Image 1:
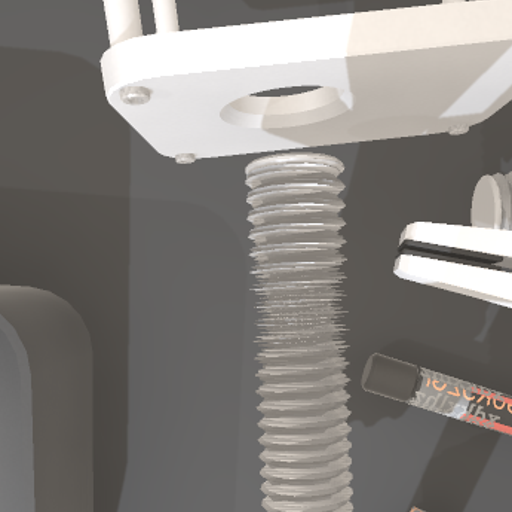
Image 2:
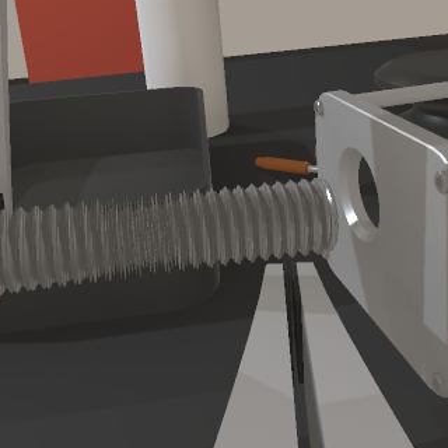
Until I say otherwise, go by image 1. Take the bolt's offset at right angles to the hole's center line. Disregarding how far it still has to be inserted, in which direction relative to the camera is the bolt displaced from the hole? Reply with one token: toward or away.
away
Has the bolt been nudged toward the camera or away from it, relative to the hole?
Away from it
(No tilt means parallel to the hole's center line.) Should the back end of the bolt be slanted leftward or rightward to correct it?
It should be slanted rightward.
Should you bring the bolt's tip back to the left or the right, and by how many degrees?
The left, 4°
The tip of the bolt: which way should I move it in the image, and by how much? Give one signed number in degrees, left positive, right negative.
4°
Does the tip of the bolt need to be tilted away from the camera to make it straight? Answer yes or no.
no
